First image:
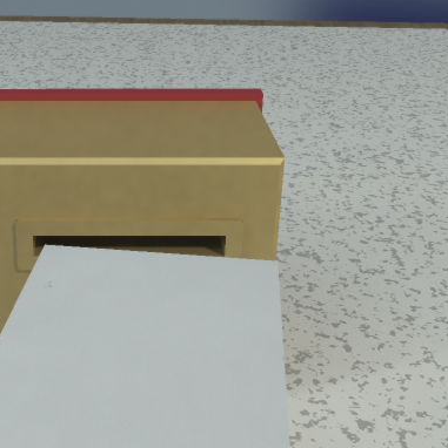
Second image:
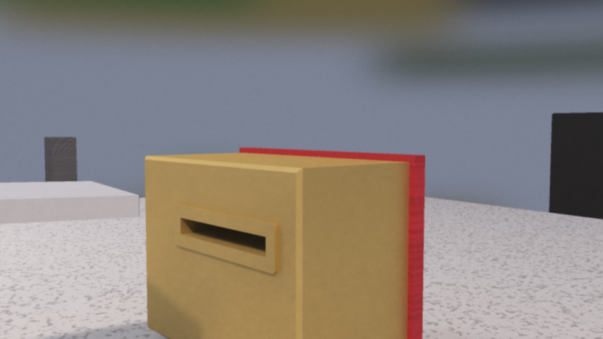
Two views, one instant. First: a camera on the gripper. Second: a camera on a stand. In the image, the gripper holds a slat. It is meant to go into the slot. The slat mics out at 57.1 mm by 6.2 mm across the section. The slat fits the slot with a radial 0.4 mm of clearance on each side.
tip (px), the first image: (158, 263)
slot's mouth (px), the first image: (129, 246)
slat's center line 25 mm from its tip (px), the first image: (147, 315)
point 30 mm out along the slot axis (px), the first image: (131, 298)
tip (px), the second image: (112, 196)
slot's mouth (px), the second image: (219, 235)
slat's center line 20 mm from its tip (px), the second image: (45, 199)
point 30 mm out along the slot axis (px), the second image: (145, 245)
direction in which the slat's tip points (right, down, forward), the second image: [0.85, -0.01, 0.53]
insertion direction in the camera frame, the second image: [0.76, -0.04, 0.65]
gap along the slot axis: 43.9 mm
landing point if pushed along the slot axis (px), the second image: (227, 188)
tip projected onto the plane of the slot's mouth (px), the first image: (150, 190)
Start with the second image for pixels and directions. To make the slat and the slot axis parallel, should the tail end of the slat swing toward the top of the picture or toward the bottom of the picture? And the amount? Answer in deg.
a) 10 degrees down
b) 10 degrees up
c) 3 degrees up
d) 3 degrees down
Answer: d
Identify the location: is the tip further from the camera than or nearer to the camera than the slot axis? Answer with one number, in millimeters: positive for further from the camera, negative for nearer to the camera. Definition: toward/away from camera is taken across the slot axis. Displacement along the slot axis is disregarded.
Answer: -8.9
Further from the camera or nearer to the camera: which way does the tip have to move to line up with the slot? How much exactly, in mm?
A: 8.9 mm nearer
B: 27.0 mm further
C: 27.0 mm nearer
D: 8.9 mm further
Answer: D
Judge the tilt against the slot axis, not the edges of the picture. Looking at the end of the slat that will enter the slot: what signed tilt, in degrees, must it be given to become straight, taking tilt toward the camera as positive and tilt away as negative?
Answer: -8°
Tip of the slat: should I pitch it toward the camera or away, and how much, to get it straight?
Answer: Away, 8°
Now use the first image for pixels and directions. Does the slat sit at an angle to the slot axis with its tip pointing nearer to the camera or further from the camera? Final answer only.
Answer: further
